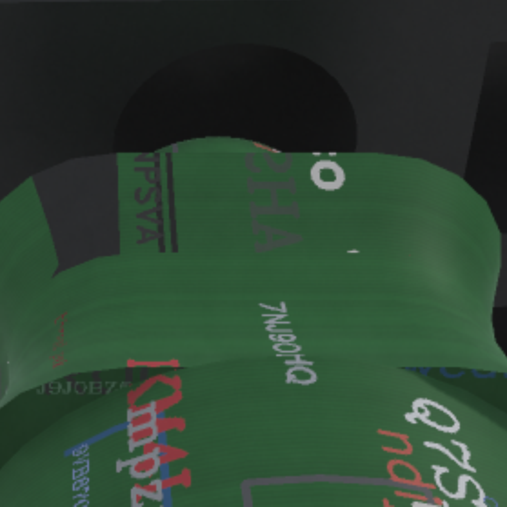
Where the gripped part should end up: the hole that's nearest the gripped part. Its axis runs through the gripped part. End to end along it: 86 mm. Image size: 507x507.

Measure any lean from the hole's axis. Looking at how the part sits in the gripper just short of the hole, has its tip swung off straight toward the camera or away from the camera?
Its tip has swung 3° away from the camera.

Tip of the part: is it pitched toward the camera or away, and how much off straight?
Away, 3°

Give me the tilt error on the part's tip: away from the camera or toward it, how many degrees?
Away from the camera, 3°

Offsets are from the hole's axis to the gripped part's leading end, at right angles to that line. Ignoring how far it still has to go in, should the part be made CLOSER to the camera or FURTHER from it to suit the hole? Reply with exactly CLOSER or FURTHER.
CLOSER

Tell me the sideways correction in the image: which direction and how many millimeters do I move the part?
Right, 4.4 mm
